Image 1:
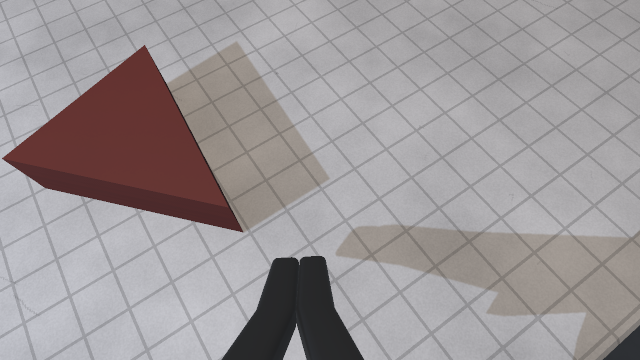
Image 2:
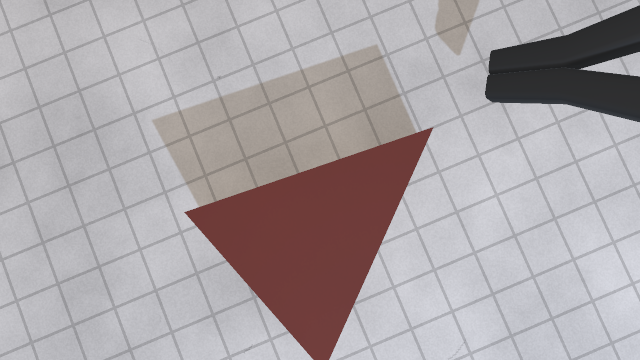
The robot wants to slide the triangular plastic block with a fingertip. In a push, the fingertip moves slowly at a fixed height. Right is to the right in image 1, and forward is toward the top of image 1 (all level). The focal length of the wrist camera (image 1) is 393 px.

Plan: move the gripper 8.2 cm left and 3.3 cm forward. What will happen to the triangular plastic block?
It slides along with almost no turn.
